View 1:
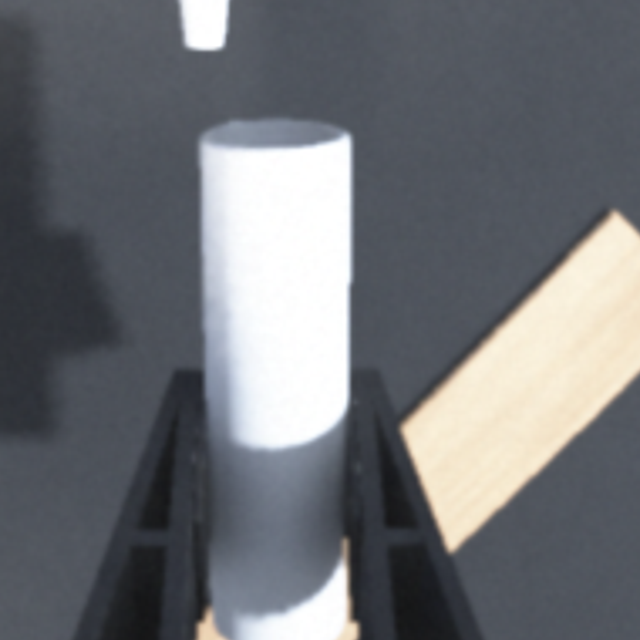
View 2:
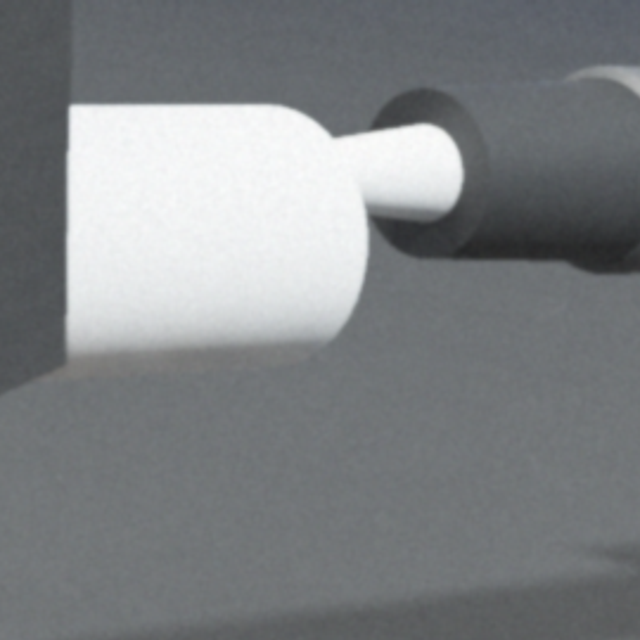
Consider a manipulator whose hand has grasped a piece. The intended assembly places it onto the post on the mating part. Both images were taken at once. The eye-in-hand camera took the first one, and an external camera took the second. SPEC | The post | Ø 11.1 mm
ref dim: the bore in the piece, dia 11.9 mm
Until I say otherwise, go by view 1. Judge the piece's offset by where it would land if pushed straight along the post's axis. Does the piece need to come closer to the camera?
Yes.
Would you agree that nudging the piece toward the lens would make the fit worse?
No
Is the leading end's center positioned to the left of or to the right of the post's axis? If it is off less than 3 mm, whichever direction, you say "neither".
Right
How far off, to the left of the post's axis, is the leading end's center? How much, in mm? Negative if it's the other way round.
-6.5
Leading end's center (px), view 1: (274, 134)
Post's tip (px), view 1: (204, 44)
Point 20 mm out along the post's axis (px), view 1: (207, 252)
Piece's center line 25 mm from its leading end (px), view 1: (276, 379)
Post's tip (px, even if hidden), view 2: (301, 175)
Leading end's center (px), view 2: (272, 237)
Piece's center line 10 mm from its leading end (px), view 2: (143, 241)
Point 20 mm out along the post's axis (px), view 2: (46, 179)
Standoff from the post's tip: 9.1 mm
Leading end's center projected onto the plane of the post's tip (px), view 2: (383, 233)
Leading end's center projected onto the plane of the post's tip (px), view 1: (274, 39)
